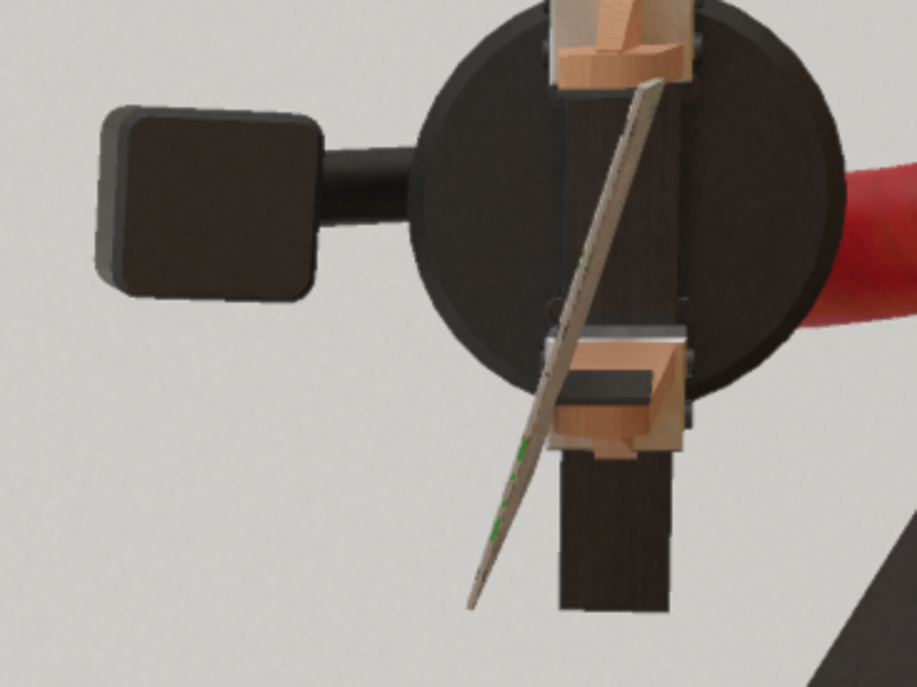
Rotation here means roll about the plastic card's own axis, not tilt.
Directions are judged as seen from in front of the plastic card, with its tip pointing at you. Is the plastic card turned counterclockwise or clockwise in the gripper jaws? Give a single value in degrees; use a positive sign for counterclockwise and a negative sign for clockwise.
-17
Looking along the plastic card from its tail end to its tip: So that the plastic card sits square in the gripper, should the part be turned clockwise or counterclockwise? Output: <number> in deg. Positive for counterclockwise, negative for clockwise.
-17
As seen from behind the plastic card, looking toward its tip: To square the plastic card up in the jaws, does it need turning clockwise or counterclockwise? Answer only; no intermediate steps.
clockwise
